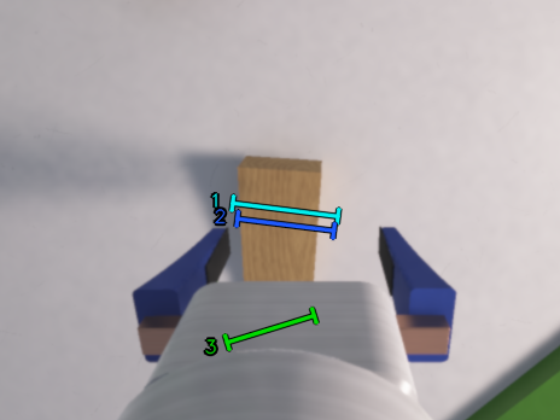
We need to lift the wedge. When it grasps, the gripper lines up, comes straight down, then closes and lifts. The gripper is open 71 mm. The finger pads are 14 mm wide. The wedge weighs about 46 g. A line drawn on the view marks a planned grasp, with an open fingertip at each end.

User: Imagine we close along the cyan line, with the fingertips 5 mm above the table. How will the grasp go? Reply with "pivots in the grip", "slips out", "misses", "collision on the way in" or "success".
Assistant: success
